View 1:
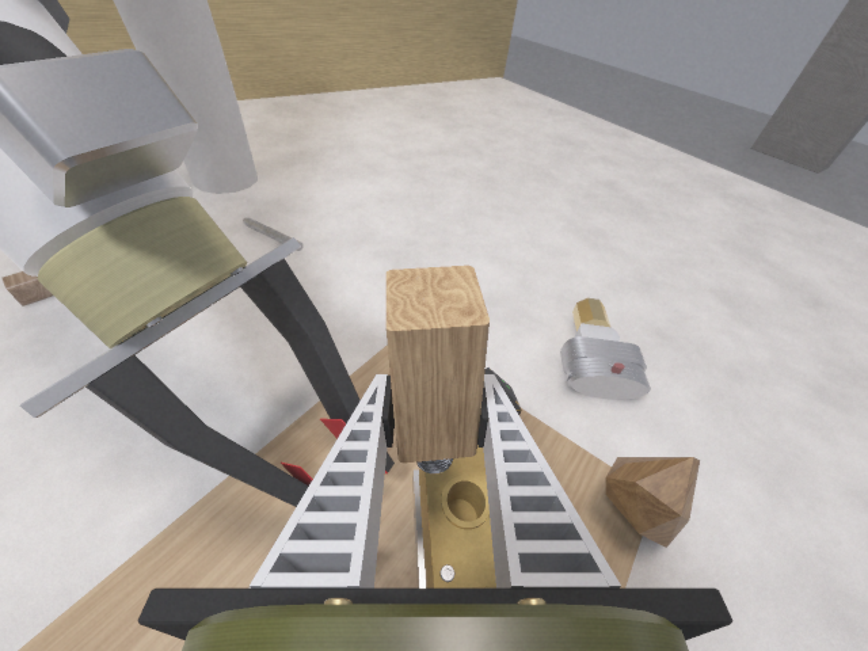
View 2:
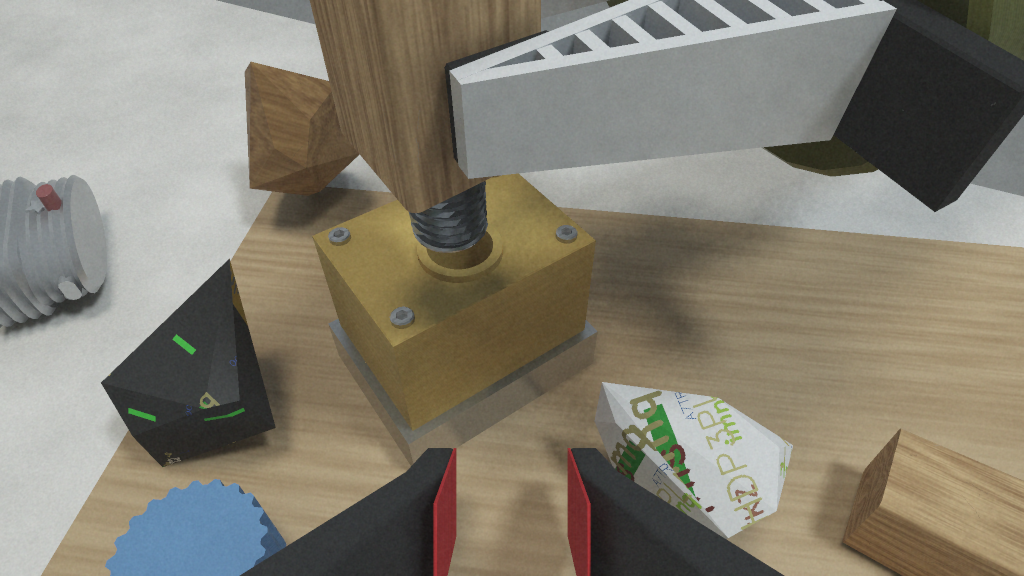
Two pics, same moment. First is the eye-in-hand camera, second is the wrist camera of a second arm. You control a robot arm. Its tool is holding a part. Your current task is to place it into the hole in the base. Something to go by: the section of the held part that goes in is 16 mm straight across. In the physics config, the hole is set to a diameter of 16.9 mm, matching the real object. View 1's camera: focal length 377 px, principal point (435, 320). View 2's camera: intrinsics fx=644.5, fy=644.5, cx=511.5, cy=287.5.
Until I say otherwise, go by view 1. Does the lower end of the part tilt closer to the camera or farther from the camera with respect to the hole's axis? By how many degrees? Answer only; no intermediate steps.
Closer, 1°

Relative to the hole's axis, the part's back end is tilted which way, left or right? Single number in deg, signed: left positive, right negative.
+6

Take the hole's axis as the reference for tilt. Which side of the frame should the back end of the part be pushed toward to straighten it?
Right

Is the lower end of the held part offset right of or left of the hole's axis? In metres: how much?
Left, 0.0177 m

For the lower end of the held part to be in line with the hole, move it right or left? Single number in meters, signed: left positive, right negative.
-0.0177

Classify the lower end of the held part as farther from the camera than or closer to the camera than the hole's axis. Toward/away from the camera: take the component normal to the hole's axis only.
Farther

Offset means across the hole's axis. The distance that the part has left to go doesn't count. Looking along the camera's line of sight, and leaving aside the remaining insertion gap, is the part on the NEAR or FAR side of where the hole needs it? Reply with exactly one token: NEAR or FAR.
FAR
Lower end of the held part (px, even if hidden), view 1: (434, 456)
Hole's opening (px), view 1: (466, 500)
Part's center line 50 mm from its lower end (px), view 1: (434, 377)
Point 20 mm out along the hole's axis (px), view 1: (473, 482)
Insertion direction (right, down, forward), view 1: [-0.09, 0.70, 0.71]
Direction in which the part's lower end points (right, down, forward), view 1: [0.00, 0.74, 0.68]
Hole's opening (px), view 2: (459, 245)
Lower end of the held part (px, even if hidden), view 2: (449, 225)
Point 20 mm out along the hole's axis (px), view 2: (454, 182)
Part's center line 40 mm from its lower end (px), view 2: (429, 54)
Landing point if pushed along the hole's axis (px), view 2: (457, 299)
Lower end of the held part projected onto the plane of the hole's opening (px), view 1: (430, 478)

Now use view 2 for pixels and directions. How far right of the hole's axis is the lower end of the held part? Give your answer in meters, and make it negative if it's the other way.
-0.0018

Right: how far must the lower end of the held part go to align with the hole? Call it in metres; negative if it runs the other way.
+0.0018
